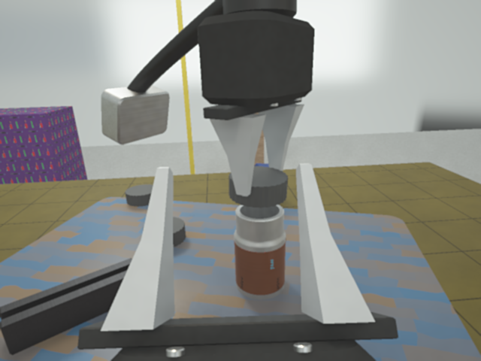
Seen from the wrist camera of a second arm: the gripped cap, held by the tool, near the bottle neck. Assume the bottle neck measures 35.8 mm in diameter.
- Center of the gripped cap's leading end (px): (257, 195)
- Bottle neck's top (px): (259, 209)
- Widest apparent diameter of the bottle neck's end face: 47 px
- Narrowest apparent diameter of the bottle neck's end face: 20 px
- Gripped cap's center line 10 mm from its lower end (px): (258, 182)
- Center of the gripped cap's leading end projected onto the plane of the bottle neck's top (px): (257, 209)
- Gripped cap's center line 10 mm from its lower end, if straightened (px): (257, 182)
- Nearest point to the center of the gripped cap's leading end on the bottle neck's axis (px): (259, 195)
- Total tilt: 3°
